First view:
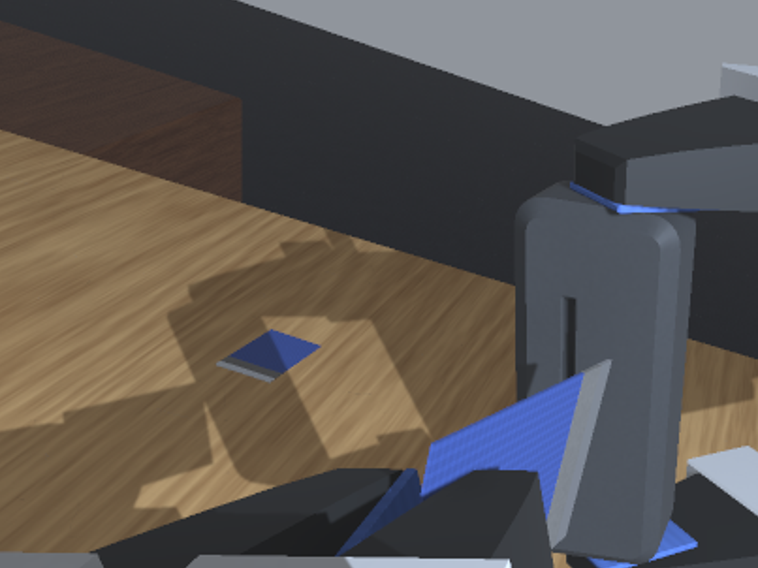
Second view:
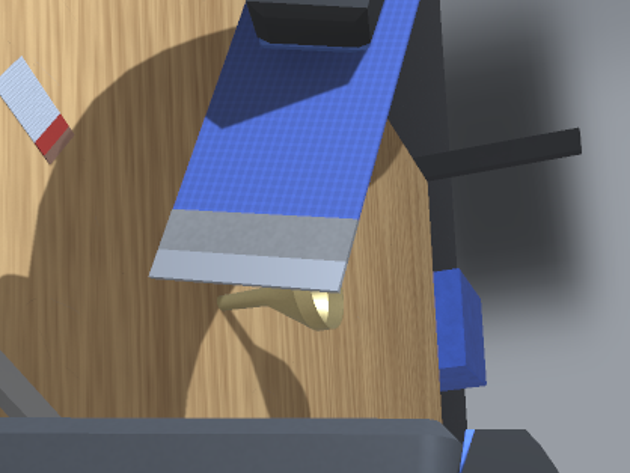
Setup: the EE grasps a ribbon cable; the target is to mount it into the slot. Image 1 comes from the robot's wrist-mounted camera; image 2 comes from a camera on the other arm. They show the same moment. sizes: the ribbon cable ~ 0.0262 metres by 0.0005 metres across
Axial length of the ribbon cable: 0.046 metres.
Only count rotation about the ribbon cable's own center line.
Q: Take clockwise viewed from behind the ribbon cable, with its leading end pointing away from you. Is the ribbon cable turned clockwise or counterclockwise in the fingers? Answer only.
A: Clockwise
